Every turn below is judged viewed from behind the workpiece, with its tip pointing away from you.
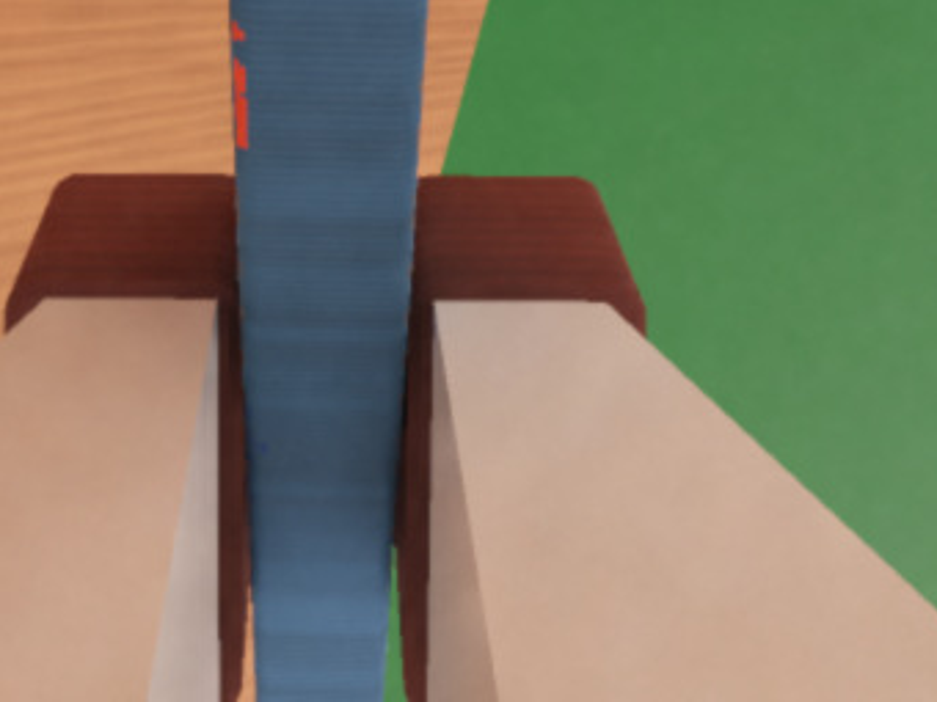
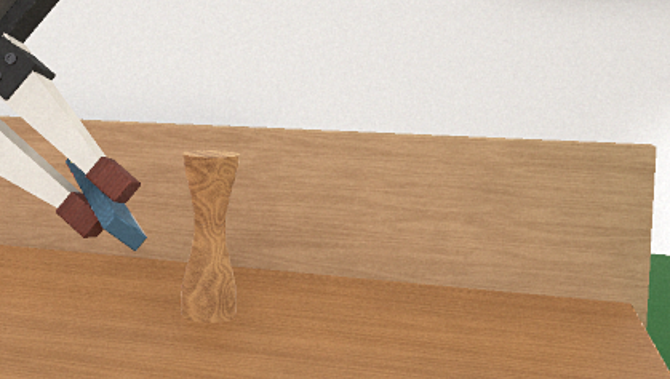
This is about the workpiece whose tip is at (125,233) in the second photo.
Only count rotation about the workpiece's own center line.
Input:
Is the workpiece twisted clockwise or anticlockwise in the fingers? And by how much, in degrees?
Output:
1° clockwise
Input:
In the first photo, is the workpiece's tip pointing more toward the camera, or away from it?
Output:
Away
